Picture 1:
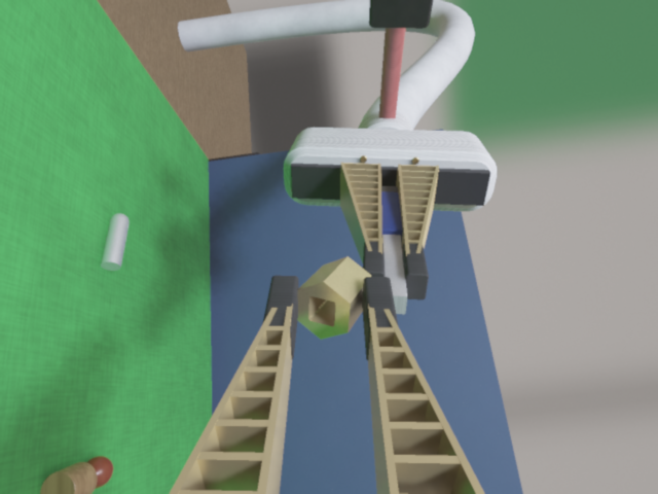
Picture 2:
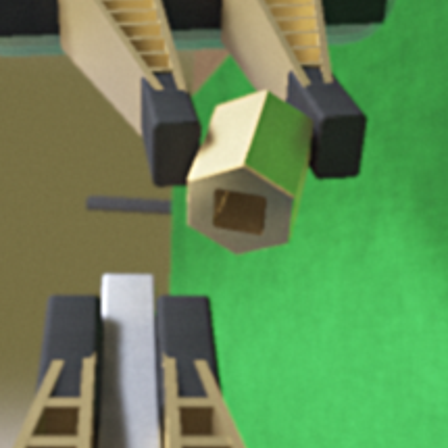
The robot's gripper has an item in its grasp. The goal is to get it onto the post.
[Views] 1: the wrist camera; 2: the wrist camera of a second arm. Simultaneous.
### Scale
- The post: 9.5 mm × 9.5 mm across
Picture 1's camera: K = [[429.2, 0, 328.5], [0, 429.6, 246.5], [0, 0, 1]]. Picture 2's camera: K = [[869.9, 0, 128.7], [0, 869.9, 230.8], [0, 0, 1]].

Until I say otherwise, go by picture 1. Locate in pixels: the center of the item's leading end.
(346, 283)

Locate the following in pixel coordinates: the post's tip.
(395, 304)

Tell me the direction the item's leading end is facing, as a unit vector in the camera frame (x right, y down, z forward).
[0.38, -0.33, 0.86]

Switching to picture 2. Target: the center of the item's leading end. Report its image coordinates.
(239, 212)

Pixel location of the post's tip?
(129, 295)

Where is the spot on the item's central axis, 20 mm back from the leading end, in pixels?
(259, 149)

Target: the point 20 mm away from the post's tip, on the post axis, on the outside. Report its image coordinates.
(129, 236)

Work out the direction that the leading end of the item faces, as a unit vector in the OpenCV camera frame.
[-0.29, 0.65, -0.70]

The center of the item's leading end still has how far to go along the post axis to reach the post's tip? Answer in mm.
6.5 mm

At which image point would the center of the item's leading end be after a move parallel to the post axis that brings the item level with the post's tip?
(242, 231)

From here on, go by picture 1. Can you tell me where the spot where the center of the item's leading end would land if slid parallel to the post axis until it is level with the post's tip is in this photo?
(347, 273)

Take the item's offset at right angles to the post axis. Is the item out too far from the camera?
No

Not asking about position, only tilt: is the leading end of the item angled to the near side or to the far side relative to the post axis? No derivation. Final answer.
far side

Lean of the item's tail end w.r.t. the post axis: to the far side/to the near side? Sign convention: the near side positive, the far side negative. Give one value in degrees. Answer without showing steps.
10

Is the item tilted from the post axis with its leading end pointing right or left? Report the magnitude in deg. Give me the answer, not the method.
right, 17°

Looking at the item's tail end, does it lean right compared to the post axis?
no

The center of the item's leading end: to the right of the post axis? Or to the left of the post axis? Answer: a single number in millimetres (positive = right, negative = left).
-20.0

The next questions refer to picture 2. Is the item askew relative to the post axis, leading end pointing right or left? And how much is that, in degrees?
left, 18°

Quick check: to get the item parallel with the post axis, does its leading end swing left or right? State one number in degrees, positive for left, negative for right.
-18

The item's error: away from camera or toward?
Toward the camera.

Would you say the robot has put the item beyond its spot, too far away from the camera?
No
